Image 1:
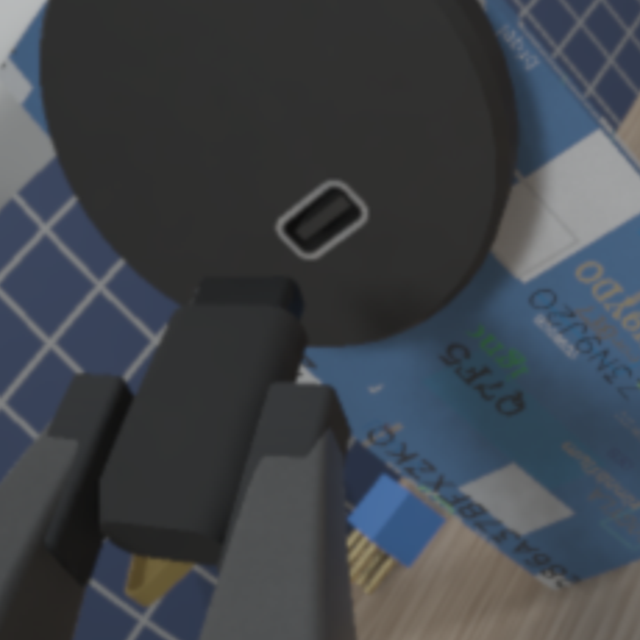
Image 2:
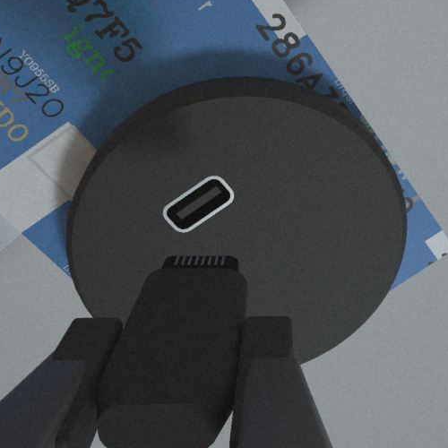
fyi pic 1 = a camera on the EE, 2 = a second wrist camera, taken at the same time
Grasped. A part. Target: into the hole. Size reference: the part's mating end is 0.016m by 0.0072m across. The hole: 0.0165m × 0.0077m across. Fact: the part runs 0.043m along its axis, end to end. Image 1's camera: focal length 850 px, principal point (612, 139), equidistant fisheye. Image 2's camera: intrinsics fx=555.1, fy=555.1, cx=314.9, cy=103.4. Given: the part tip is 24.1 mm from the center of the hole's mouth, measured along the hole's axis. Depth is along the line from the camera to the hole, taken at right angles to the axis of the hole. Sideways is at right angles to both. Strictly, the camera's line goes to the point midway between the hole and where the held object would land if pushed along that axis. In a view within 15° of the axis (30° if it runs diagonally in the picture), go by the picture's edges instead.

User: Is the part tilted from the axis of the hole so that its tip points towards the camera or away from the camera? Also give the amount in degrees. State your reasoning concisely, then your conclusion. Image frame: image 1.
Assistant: If it were straight, the part would be seen about 46° from end-on
It's seen about 48° from end-on
Its tail end leans 48 - 46 = 2° away from the camera, so its tip points towards the camera
So: towards, 2°
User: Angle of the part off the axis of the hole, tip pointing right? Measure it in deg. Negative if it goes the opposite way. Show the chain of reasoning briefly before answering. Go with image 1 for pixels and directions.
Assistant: Tip at (252, 293)
30 mm back along its center line: (192, 457)
If it were straight, that would be at (163, 437)
The difference has a component of 35.4 px right
At about 8.13 px/mm, that's 35.4 / 8.13 = 4.4 mm
Its tail end leans asin(4.4 / 30) = 8° that way, so its tip points left
So: -8
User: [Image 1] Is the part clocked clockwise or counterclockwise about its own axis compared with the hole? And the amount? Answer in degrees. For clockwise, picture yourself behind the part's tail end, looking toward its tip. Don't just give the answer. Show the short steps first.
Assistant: Across its tip, its midline runs from (205, 293) to (302, 293)
Matched to the hole, that would run from (223, 315) to (284, 269)
So it's rolled about 36° clockwise
So: clockwise, 36°
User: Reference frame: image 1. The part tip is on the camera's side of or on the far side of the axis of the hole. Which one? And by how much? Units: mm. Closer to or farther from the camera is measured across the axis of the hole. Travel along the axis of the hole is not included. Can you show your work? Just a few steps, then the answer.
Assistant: Image 1: tip at (252, 293), hole at (321, 221)
Image 2: tip at (201, 270), hole at (198, 204)
Let g be the gap along the axis, d the offset away from image 1's camera, and s the offset to the right in image 1
s ≈ -2.9 mm
In image 1 it looks 14.7 mm out along the axis: 0.64 g + 0.77 d + 0.01 s = 14.7
In image 2 it looks 14.0 mm out along the axis: 0.5 g - 0.73 d - 0.47 s = 14.0
Solving: g = 24.0 mm, d = -0.8 mm
So: camera's side, 0.8 mm
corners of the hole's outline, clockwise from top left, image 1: (277, 227), (336, 180), (367, 213), (307, 258)
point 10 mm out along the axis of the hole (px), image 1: (300, 254)
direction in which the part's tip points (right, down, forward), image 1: [-0.04, -0.55, 0.84]
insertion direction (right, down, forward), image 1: [0.06, -0.45, 0.89]
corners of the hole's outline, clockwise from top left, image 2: (162, 211), (215, 175), (234, 197), (182, 232)
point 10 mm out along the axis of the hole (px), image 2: (196, 225)
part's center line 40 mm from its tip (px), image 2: (162, 412)
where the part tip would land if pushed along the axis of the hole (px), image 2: (205, 212)
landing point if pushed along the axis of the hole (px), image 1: (309, 208)
